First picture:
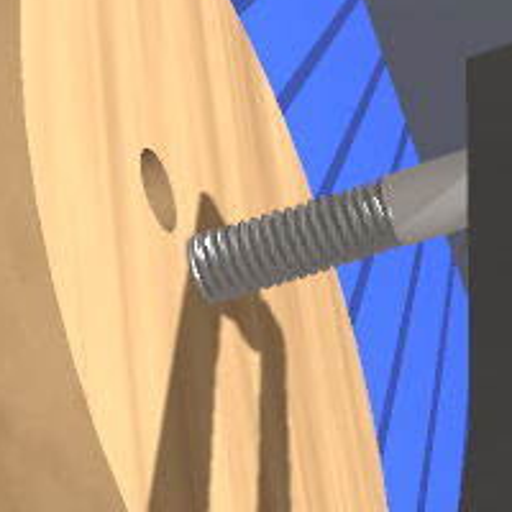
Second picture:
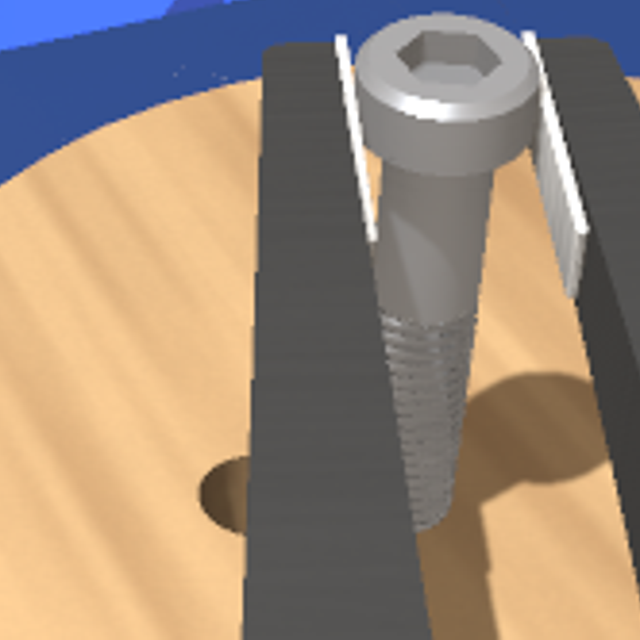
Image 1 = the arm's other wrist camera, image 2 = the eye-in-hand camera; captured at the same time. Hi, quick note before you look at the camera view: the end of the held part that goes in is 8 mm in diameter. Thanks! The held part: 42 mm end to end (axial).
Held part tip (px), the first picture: (201, 270)
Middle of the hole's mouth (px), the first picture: (158, 190)
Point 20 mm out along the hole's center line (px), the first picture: (342, 135)
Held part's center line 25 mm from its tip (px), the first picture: (425, 201)
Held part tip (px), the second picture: (400, 500)
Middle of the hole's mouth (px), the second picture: (257, 495)
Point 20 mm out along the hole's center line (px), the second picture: (275, 302)
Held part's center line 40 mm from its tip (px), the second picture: (446, 82)
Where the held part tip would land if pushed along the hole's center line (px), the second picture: (400, 502)
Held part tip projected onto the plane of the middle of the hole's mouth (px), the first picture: (199, 271)
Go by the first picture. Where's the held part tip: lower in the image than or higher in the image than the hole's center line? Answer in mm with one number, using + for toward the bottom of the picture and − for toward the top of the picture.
+9.4
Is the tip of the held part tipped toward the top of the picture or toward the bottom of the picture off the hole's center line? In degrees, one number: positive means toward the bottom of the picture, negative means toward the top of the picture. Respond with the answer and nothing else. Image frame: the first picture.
+1
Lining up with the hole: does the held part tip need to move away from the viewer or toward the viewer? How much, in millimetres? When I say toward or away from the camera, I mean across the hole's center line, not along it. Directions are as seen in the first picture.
Toward, 5.6 mm
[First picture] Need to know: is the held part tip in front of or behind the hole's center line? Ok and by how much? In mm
Behind, 5.6 mm
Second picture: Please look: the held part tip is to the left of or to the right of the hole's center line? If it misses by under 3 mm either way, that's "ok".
Right
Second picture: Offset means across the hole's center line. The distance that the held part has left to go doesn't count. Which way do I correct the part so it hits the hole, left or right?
left
